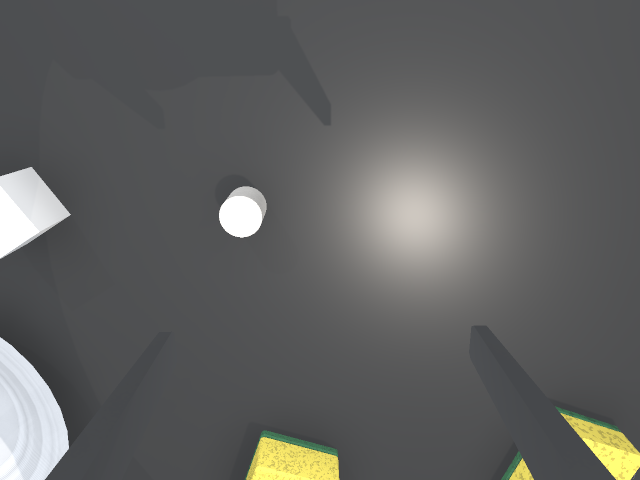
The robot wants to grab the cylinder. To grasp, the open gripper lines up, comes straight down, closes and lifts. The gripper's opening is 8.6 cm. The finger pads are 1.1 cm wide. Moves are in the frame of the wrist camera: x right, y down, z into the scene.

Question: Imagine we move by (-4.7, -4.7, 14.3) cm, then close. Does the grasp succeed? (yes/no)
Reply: yes

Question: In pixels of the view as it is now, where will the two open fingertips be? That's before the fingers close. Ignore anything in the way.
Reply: (170, 212) and (315, 209)

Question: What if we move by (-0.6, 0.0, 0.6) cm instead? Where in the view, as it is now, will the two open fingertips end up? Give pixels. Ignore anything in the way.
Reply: (161, 341) and (443, 335)

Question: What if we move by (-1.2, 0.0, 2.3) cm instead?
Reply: (162, 330) and (414, 325)

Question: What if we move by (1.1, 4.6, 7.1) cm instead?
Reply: (249, 413) and (444, 409)
